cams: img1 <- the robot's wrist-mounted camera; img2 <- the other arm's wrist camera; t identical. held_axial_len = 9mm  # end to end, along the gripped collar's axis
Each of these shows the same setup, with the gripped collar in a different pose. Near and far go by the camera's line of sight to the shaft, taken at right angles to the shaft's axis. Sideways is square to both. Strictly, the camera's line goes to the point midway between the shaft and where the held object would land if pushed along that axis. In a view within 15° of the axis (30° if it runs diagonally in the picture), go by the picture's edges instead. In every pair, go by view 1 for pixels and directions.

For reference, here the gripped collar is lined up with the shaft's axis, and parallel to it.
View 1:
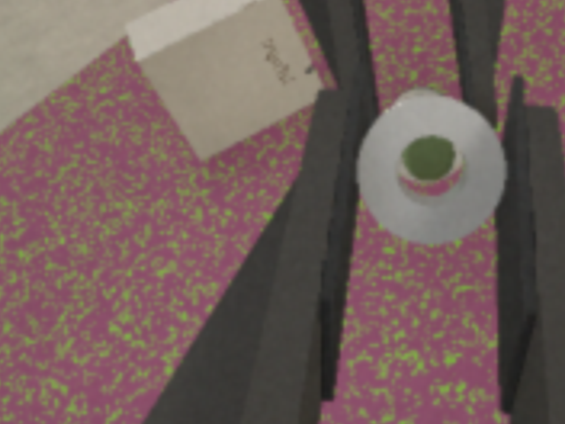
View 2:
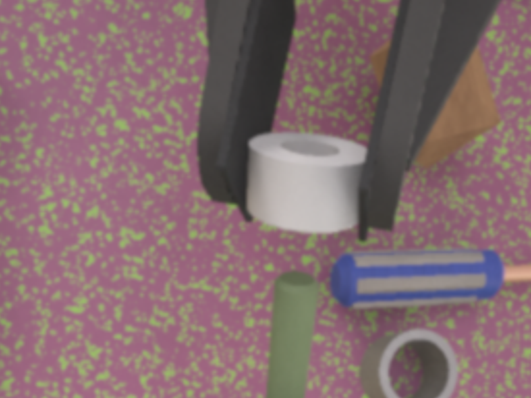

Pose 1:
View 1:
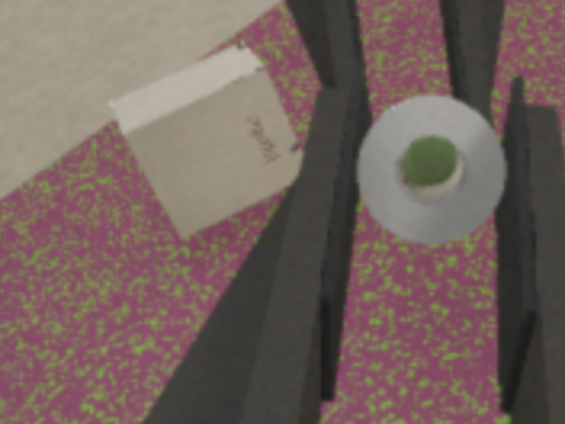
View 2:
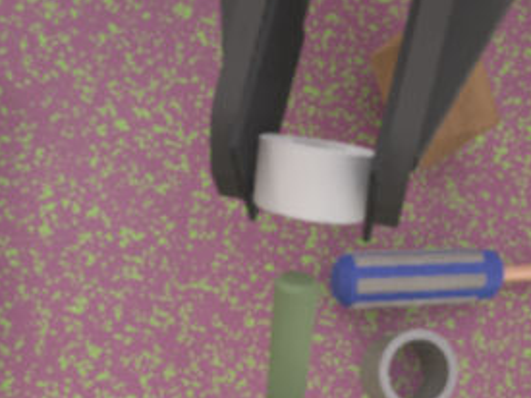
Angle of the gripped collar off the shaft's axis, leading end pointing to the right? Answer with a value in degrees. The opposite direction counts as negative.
2

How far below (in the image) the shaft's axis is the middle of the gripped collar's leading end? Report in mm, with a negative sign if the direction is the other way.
1.0
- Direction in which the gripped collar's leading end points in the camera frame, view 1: [-0.03, -0.09, 1.00]

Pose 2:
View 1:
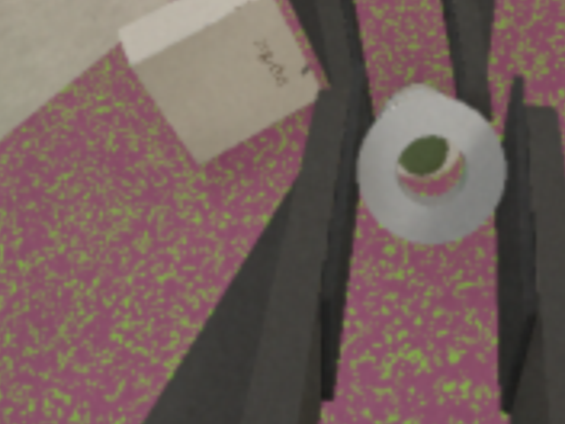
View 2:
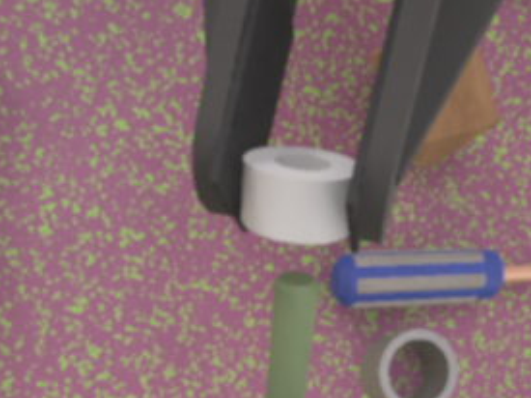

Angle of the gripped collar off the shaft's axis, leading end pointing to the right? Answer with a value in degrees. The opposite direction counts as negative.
0

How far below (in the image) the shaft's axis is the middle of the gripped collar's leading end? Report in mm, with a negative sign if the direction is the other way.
1.0
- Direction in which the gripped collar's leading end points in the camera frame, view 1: [-0.03, -0.09, 1.00]

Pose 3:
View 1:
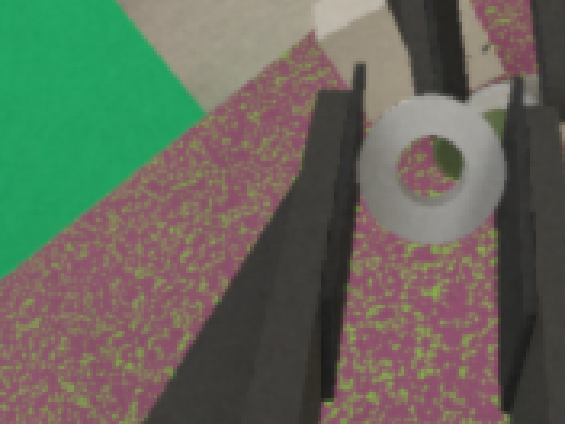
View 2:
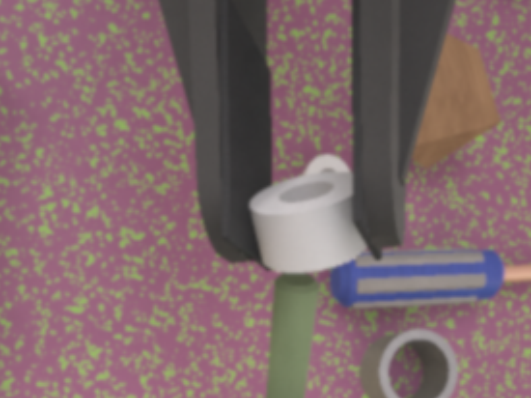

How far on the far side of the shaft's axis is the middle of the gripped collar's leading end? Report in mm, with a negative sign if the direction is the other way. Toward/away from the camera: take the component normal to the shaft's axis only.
2.4
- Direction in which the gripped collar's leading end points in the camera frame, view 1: [-0.03, -0.09, 1.00]
